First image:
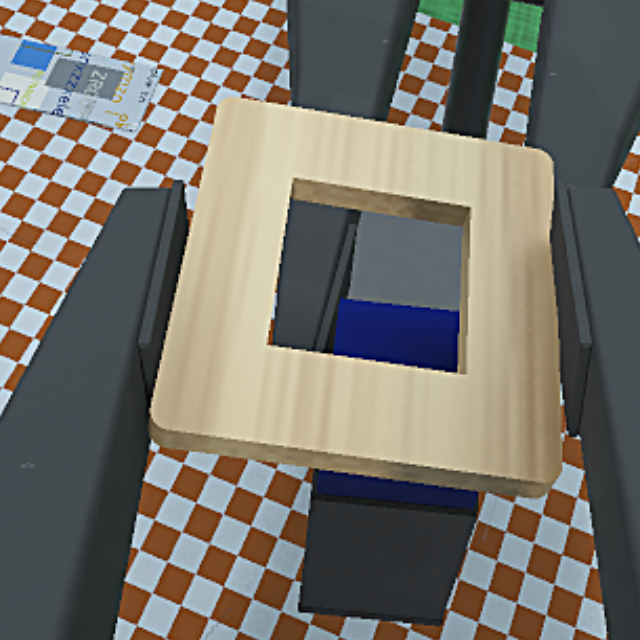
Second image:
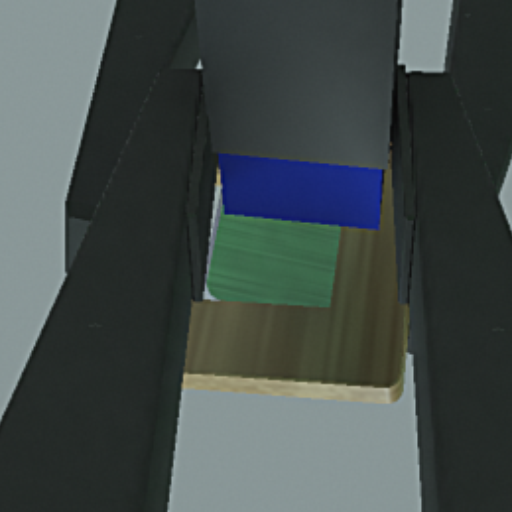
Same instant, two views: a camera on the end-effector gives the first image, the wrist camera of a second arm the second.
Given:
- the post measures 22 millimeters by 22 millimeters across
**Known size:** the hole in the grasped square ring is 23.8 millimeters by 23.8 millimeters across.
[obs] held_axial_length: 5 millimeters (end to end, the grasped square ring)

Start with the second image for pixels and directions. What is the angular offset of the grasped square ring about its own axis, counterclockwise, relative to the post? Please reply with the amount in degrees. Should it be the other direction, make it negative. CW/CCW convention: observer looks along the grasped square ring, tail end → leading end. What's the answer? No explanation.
0.6
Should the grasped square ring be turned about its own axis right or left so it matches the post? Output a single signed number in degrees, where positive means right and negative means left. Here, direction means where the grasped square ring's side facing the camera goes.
0.6
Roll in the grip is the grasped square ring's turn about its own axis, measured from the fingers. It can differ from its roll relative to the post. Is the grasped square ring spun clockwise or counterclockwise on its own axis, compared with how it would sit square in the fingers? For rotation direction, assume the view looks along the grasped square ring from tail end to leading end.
clockwise
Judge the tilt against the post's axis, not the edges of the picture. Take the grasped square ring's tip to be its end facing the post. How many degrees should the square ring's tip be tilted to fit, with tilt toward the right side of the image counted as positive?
5.8°
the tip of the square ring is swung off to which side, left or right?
left
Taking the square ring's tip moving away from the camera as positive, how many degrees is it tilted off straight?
1.5°
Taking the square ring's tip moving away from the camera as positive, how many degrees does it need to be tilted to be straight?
-1.5°
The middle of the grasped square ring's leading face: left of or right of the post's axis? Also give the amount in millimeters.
left, 7.4 mm
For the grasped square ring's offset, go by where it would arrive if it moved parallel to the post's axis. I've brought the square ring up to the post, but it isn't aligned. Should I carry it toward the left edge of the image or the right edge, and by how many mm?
The right edge, 7.4 mm
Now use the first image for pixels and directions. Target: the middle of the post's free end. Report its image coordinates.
(410, 377)
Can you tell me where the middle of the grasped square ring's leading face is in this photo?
(368, 291)
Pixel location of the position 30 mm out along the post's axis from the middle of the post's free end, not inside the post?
(434, 261)
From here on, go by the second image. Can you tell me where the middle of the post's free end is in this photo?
(311, 157)
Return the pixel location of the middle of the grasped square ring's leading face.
(265, 233)
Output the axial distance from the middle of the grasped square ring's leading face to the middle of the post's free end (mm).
20.1 mm
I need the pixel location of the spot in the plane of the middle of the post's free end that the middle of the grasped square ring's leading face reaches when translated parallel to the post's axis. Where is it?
(261, 156)
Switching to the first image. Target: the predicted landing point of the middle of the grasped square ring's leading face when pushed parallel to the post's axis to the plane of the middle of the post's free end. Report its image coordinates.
(357, 366)
